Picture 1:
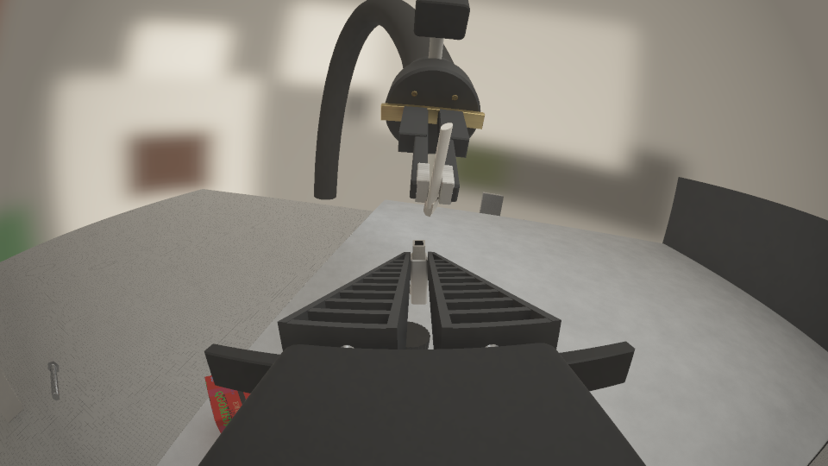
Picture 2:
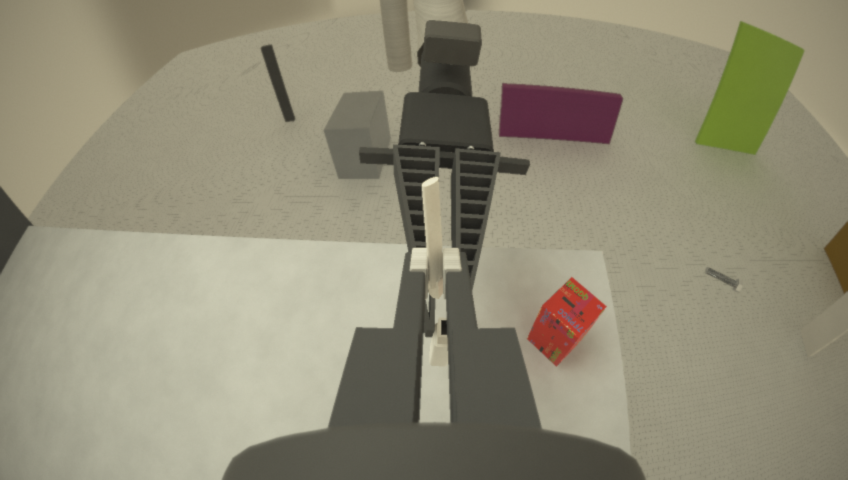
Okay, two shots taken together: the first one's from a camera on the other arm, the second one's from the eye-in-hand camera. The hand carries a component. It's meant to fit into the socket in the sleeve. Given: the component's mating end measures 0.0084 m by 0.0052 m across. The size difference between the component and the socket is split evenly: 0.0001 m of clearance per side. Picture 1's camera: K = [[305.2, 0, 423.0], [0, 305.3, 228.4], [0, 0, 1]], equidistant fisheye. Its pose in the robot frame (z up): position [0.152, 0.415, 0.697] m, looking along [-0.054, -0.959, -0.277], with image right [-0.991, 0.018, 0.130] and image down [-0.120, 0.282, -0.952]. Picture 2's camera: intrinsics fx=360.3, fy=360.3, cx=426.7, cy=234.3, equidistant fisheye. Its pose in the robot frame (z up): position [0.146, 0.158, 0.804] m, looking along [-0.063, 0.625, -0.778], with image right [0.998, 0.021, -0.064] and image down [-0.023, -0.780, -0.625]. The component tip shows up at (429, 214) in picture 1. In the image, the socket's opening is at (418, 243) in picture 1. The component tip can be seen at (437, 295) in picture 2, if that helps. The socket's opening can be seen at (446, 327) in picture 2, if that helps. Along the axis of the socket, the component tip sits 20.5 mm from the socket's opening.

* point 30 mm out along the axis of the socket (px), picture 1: (418, 196)
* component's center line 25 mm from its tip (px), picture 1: (436, 178)
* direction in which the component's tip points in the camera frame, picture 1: [-0.14, 0.74, 0.65]
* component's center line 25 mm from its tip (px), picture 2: (434, 249)
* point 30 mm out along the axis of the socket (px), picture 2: (453, 298)
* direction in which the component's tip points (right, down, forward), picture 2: [0.07, 0.89, 0.44]
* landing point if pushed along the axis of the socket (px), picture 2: (434, 315)
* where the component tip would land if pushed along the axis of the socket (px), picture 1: (429, 246)
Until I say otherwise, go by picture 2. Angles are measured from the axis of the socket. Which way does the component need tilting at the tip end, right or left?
Left
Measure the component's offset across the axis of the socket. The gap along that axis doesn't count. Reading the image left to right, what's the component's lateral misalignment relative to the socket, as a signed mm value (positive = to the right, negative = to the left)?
-7 mm
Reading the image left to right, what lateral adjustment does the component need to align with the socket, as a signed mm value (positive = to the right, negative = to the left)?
+7 mm
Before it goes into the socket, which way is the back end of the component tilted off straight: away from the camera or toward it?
The back end is tilted 22° away from the camera.
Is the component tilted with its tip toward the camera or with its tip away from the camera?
It's tilted 22° with its tip toward the camera.
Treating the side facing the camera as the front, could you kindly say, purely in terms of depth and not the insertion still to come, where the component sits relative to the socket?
Behind it
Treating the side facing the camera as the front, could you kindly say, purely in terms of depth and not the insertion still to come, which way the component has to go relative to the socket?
Toward the front
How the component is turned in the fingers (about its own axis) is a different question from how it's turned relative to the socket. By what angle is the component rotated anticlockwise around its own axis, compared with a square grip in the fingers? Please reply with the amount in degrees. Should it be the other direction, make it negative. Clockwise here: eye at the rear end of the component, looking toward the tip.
-25
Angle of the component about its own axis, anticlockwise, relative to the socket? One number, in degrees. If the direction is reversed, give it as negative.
-25
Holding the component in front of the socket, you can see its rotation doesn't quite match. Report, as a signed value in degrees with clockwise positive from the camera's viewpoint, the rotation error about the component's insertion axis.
+25 degrees
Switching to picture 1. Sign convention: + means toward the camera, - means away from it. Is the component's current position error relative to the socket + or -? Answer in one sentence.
The error is +.
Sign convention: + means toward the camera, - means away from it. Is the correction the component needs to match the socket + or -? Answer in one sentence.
The correction is -.
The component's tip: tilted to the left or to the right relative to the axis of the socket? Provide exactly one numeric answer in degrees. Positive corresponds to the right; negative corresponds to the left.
-8
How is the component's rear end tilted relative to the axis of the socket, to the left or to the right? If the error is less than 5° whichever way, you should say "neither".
right
